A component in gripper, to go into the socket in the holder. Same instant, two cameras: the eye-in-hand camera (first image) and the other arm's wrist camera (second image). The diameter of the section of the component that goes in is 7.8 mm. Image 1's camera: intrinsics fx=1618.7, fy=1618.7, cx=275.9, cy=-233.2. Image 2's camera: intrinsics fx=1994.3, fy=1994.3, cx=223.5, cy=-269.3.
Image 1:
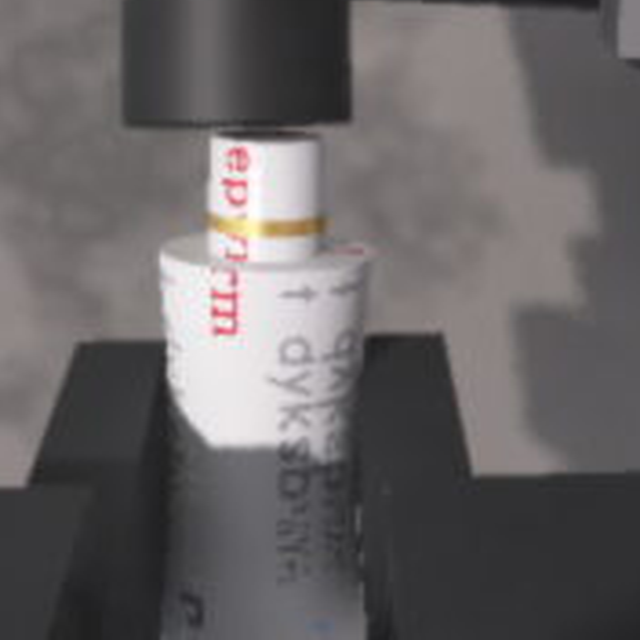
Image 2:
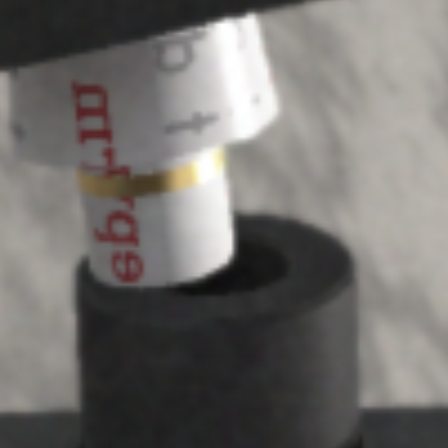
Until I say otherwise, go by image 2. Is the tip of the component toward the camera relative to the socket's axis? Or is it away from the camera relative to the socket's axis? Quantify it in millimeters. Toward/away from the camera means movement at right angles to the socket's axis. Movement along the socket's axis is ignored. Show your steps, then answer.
Image 2: tip at (163, 262), socket at (214, 261)
Image 1: tip at (268, 136), socket at (237, 127)
Let g be the gap along the axis, d the offset away from image 2's camera, and s the offset to the right in image 2
s ≈ -2.8 mm
In image 2 it looks 0.1 mm out along the axis: 0.92 g + 0.38 d + 0.01 s = 0.1
In image 1 it looks 2.1 mm across the axis (right is positive): -0.94 d - 0.35 s = 2.1
Solving: g = 0.6 mm, d = -1.2 mm
Final answer: toward, 1.2 mm

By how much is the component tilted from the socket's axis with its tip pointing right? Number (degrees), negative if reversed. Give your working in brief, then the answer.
Tip at (163, 262)
10 mm back along its center line: (137, 78)
If it were straight, that would be at (155, 80)
The difference has a component of 18.7 px left
At about 18.98 px/mm, that's 18.7 / 18.98 = 1.0 mm
Its tail end leans asin(1.0 / 10) = 6° that way, so its tip points right
Final answer: 6

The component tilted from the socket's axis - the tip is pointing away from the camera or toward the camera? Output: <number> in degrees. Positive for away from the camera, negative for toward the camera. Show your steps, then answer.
Tip at (163, 262)
10 mm back along its center line: (137, 78)
If it were straight, that would be at (155, 80)
The difference has a component of 4.0 px away from the camera
At about 5.8 px/mm, that's 4.0 / 5.8 = 0.7 mm
Its tail end leans asin(0.7 / 10) = 4° that way, so its tip points toward the camera
Final answer: -4
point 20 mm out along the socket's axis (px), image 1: (240, 452)
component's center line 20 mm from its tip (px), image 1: (263, 445)
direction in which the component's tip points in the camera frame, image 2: [0.14, 0.99, 0.07]
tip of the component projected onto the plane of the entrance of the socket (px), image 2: (163, 272)
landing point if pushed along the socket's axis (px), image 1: (268, 127)

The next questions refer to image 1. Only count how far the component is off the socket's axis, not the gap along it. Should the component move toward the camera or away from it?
toward

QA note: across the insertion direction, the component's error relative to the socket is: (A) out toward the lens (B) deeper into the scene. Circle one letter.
B
